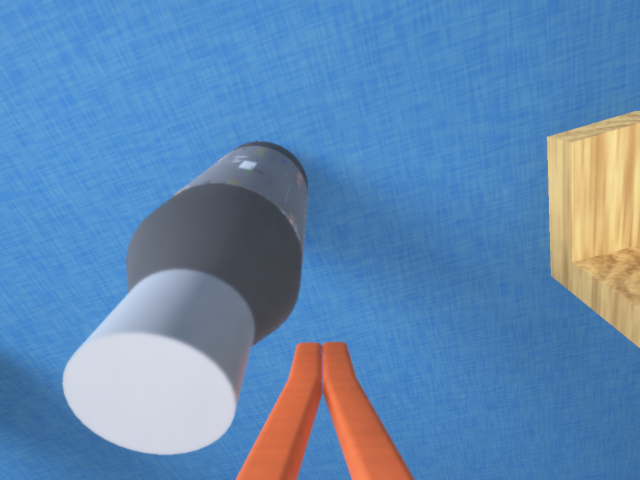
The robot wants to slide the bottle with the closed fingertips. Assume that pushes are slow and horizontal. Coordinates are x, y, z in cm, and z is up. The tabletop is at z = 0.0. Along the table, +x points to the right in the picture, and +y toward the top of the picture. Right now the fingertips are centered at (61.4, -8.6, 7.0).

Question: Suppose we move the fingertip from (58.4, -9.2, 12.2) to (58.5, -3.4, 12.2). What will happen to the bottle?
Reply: It starts to tip over.
